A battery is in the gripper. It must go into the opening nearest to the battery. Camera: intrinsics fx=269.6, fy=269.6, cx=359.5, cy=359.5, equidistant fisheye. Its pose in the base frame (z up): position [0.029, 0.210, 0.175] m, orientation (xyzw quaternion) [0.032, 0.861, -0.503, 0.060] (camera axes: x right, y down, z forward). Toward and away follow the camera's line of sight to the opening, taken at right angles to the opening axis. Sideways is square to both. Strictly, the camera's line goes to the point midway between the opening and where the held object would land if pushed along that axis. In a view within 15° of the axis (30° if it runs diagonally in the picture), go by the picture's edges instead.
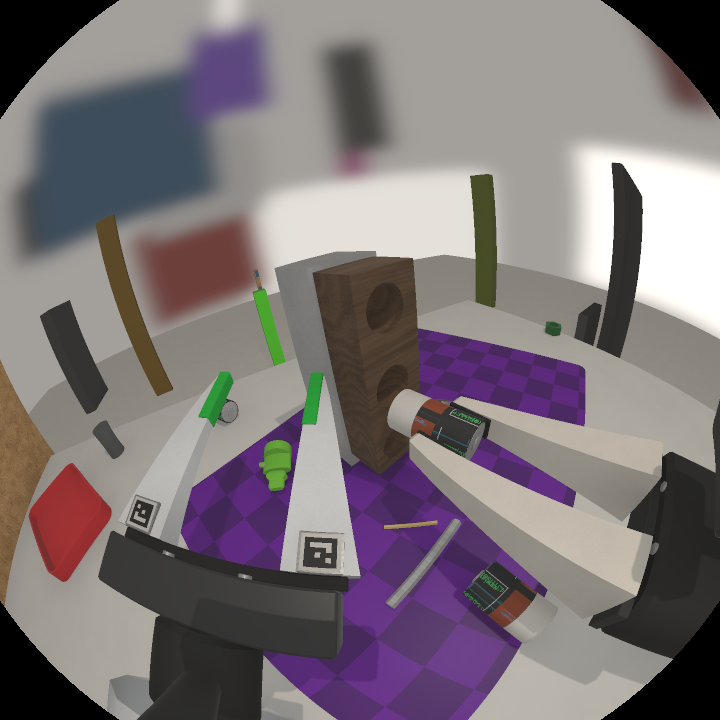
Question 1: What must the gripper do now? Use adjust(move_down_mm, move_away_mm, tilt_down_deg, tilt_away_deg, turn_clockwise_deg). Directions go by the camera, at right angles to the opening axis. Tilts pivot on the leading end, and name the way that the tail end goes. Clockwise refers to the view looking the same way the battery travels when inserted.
adjust(-10.0, -9.6, 3, -4, 0)
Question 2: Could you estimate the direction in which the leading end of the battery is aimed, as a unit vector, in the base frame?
[0.72, -0.70, 0.02]
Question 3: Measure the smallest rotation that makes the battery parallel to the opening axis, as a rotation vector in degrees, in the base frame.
[1, 1, -4]
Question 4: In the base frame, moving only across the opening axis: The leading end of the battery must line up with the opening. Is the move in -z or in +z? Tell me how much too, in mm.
+z, 13.8 mm
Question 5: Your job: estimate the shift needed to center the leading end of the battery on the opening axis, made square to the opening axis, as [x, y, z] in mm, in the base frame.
[-0.7, -0.6, 13.8]
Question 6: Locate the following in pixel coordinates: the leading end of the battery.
x=400, y=408
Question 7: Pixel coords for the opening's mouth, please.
x=393, y=386
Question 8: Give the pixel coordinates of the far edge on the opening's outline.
x=404, y=392
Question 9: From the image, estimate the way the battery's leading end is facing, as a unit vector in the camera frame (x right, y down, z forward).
[-0.71, -0.27, 0.65]
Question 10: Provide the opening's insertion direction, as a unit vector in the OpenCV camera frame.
[-0.65, -0.29, 0.70]
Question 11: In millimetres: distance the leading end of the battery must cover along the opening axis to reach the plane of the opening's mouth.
5.9 mm
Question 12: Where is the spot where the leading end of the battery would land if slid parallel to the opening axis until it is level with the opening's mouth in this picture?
x=393, y=405
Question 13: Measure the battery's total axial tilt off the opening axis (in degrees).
4°
